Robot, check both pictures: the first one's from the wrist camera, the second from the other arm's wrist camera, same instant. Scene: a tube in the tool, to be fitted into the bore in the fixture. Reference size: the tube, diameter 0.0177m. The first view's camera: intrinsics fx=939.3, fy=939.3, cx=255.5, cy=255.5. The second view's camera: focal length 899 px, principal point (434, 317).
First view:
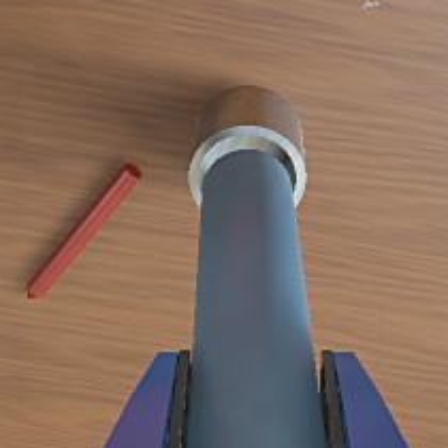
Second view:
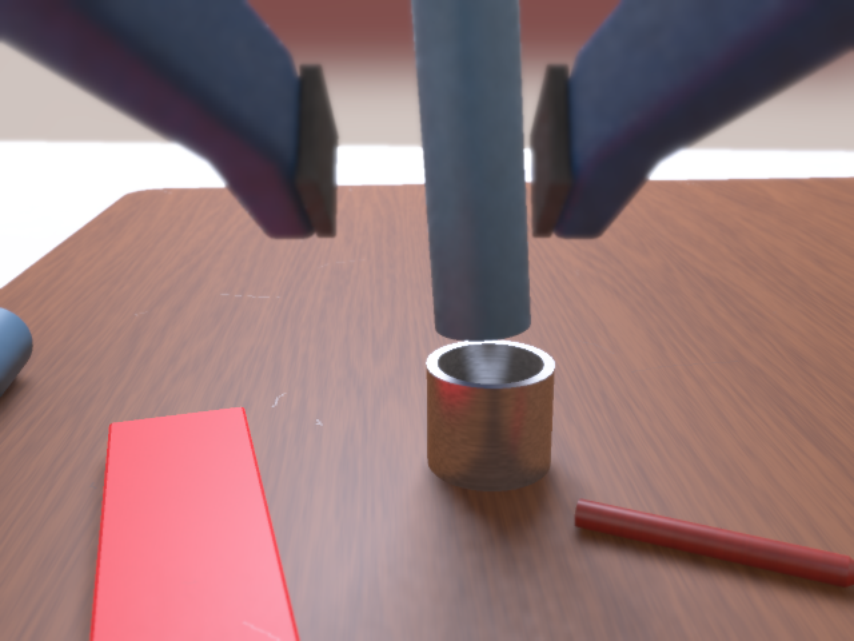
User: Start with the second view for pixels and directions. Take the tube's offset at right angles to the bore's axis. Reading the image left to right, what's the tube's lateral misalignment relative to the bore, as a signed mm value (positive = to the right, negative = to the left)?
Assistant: -1.5 mm
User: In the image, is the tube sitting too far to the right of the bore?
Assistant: No
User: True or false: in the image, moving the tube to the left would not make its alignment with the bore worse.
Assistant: False
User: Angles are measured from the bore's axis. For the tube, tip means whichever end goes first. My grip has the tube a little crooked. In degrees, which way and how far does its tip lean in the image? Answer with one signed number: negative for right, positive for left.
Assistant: -4°
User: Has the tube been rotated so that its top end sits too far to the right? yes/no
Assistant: no
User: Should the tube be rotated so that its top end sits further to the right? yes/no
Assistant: yes
